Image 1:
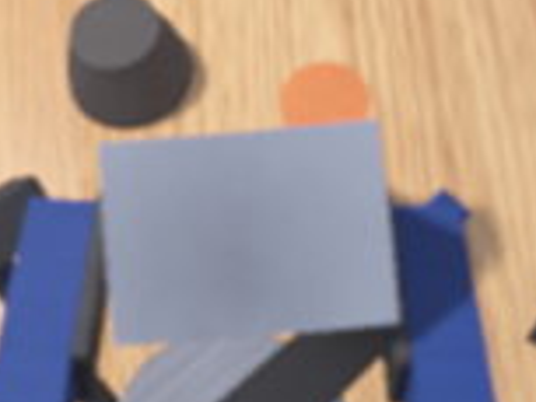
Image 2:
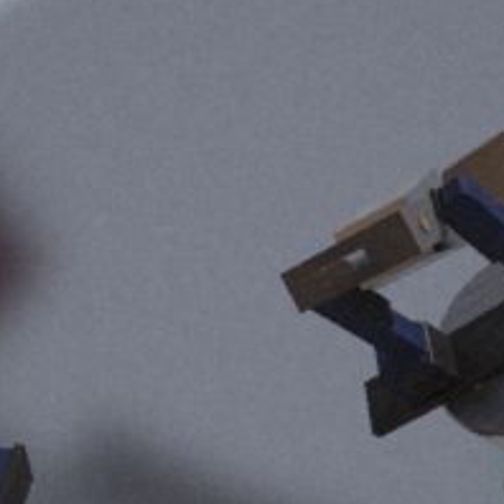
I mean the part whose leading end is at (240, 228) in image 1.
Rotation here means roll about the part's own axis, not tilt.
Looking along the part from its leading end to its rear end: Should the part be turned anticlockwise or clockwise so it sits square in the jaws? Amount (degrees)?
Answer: 6 degrees anticlockwise
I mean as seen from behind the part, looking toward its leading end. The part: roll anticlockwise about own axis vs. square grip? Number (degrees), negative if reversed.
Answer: 6
